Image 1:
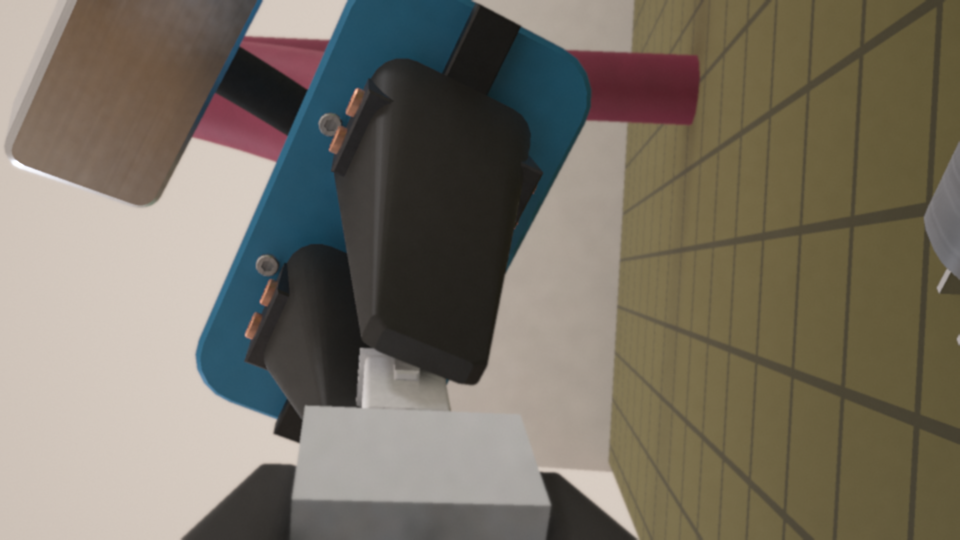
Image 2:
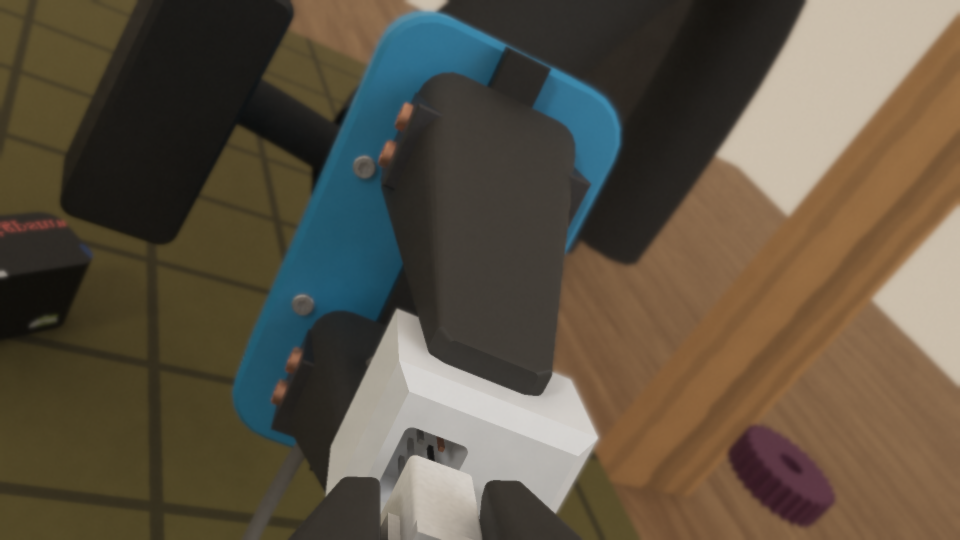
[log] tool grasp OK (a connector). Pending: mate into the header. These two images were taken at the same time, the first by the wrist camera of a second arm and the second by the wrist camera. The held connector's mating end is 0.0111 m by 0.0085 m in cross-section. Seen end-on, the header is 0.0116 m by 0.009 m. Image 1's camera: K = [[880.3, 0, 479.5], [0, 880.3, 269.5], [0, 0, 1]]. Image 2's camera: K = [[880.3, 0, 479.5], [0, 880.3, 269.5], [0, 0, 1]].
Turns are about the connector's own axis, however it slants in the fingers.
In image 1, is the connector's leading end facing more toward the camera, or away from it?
toward
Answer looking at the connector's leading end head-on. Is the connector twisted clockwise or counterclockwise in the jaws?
counterclockwise
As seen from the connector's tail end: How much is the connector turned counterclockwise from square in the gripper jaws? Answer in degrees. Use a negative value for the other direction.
-20.4
